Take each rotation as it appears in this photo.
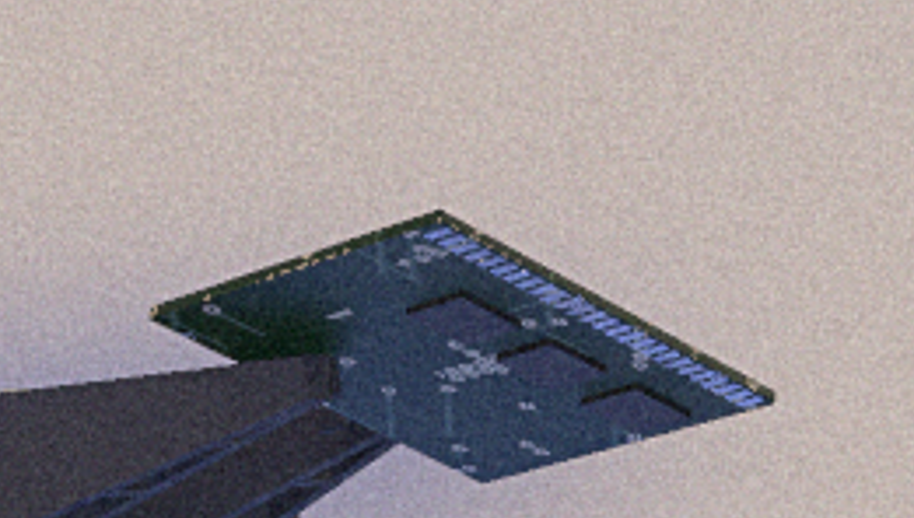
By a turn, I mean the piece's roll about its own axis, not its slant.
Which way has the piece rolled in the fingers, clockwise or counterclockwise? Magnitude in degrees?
23 deg clockwise
